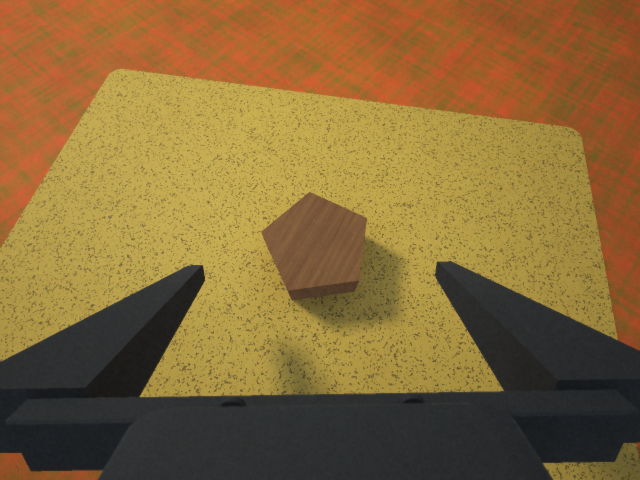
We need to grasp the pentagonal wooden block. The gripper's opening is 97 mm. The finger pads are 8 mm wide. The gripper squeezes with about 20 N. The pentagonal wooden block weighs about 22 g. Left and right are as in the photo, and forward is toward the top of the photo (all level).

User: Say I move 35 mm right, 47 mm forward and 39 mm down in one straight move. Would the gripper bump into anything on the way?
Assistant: Yes

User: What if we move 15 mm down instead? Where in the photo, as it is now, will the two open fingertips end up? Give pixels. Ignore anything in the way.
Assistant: (215, 282) and (425, 278)

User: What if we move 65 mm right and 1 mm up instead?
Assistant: (359, 270) and (593, 267)
